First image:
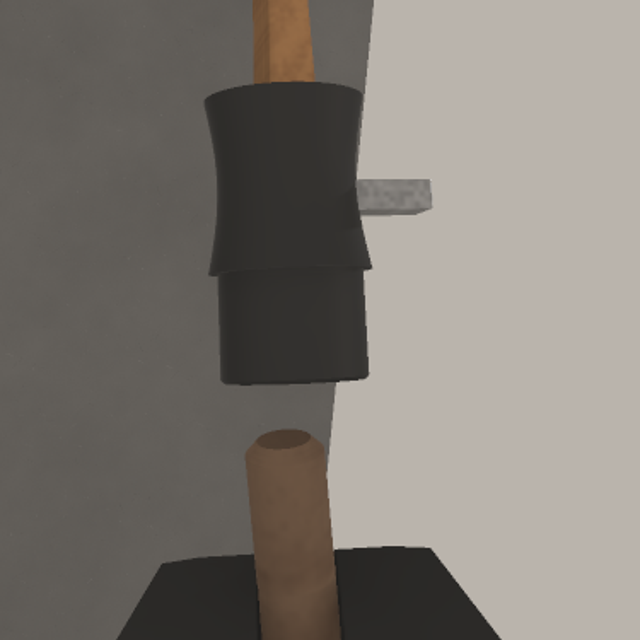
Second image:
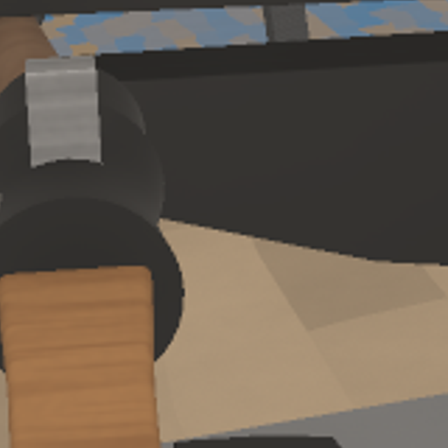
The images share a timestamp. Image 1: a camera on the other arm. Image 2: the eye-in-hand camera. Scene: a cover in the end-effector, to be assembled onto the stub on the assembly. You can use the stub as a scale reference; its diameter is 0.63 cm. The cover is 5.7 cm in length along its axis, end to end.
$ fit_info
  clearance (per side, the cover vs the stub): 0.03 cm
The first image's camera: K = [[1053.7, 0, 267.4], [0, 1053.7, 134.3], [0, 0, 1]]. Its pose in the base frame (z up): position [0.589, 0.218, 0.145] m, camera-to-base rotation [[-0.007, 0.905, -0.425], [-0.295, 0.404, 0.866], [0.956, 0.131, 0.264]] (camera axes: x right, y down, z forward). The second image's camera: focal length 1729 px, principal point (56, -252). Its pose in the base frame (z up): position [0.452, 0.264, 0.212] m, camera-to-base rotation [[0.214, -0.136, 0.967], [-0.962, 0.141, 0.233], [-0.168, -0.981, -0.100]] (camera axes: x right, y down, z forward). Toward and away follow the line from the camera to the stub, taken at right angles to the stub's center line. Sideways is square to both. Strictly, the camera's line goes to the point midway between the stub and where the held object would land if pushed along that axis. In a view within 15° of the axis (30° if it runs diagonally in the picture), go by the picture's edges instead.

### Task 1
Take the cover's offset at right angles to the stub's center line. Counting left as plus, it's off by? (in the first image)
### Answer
-1.3 mm
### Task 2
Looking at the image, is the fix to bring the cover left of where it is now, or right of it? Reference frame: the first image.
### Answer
The fix is to bring it left.
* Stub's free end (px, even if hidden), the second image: (50, 122)
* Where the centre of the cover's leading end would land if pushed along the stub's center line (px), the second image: (48, 106)
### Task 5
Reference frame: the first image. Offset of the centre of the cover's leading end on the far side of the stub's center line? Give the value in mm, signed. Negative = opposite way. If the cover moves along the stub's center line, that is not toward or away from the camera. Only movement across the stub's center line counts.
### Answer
0.4
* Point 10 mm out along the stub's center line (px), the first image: (272, 315)
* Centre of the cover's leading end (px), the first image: (294, 381)
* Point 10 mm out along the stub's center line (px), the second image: (88, 190)
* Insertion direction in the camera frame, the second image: [-0.28, -0.29, 0.92]
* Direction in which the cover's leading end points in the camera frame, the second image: [-0.02, -0.21, 0.98]
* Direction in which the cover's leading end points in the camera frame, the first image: [0.04, 0.98, -0.19]
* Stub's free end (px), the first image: (283, 439)
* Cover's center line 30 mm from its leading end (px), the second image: (79, 365)
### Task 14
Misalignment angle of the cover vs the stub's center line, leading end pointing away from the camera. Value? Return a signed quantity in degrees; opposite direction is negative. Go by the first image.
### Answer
-15
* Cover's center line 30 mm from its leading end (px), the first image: (279, 17)
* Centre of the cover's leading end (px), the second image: (64, 135)
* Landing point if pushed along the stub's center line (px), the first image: (299, 435)
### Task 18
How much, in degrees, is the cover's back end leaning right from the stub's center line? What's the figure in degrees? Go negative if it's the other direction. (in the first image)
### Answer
3
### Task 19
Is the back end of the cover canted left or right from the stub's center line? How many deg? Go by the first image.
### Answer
Right, 3°
